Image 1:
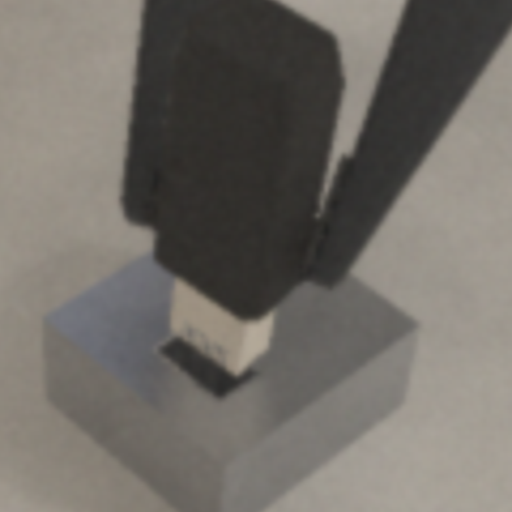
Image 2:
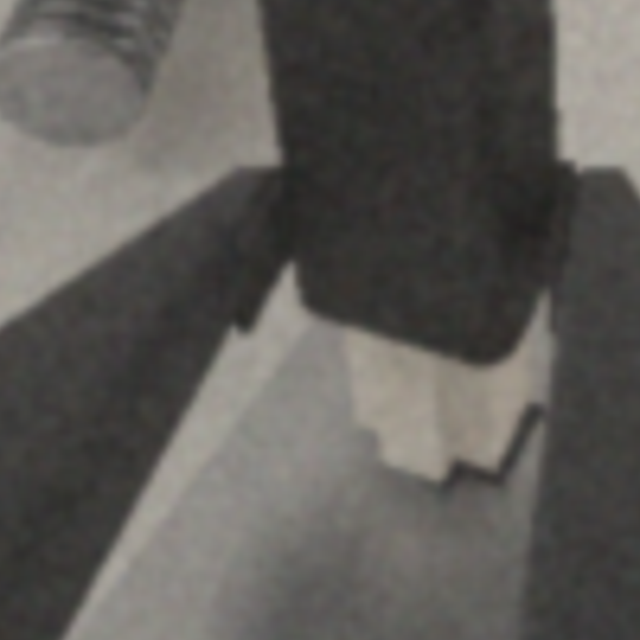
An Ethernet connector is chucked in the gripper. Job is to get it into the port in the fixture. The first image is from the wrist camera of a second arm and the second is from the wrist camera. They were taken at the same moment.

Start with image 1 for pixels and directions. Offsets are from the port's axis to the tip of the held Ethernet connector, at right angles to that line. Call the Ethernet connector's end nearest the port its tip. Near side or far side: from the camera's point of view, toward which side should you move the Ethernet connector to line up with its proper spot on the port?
Near side
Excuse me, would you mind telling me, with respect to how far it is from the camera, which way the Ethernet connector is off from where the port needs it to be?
Too far from the camera
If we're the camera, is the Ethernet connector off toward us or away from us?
away from us
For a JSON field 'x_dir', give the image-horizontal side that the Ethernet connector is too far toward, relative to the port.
right
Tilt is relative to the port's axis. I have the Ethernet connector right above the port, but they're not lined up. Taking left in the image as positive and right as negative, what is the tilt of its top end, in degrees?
-2°
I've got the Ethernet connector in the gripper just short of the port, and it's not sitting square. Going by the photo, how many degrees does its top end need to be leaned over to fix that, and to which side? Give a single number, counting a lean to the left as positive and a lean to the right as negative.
2°
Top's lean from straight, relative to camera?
6° toward the camera.
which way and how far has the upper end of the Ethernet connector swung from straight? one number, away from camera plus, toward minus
-6°
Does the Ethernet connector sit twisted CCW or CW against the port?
It sits twisted 7° CCW.
